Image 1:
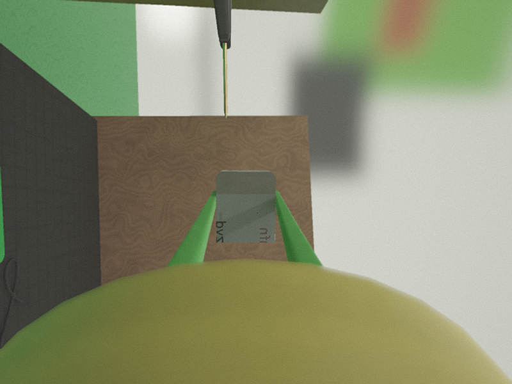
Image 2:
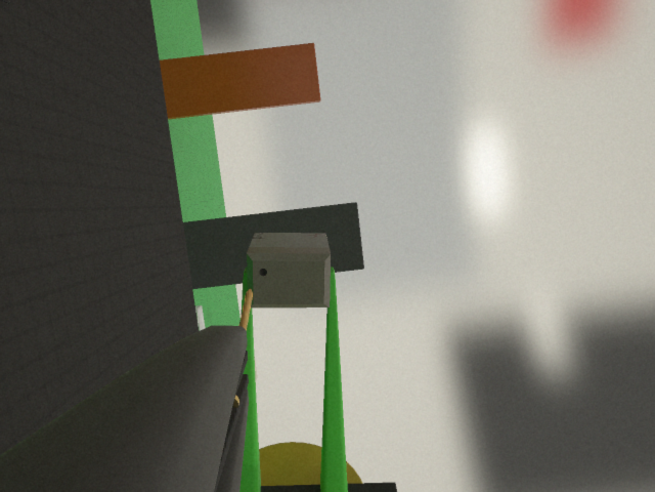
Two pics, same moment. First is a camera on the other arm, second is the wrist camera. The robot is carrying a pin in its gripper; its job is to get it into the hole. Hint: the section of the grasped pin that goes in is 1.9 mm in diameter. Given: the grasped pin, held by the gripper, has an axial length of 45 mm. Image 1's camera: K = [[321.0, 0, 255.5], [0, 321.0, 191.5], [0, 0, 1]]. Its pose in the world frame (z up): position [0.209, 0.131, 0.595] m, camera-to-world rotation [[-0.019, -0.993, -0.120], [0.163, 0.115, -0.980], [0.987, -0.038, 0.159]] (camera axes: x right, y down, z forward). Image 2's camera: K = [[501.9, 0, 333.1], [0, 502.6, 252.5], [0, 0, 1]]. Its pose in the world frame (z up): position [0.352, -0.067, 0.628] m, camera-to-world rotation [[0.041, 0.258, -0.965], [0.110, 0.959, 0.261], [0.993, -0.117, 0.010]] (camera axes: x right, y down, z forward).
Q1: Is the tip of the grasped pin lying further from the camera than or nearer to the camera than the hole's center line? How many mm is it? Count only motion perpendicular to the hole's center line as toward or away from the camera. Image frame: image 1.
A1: 3 mm further

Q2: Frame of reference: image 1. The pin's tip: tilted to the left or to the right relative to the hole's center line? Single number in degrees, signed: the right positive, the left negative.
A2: 1

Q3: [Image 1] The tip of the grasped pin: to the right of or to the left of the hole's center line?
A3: left

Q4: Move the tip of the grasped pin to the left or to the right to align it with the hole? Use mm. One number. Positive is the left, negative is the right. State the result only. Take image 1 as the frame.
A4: -1

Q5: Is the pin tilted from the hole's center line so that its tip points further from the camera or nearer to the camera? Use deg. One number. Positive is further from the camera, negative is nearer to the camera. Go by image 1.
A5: 9
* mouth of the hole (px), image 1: (229,170)
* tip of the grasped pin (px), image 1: (225,118)
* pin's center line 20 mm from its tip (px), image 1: (225,73)
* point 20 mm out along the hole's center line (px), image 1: (229,127)
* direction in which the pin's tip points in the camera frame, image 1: [-0.01, 0.96, 0.27]
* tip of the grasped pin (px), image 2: (250,289)
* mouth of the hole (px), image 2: (263,272)
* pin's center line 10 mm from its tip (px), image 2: (246,308)
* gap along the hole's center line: 25 mm
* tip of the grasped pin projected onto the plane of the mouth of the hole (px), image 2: (257,263)
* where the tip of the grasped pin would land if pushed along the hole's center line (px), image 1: (226,170)
